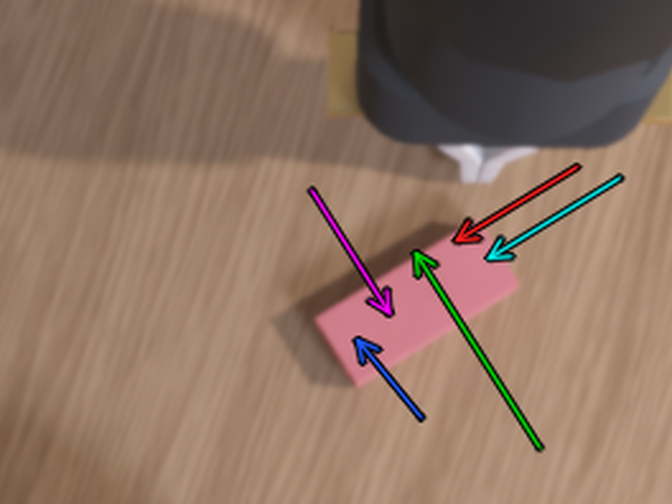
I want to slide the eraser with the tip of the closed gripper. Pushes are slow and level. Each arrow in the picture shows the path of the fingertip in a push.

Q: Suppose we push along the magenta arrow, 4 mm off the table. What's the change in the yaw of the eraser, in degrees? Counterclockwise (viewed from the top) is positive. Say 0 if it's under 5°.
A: 31

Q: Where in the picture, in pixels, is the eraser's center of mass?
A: (416, 304)

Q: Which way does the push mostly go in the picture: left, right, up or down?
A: down

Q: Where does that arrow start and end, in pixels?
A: From (311, 190) to (389, 312)
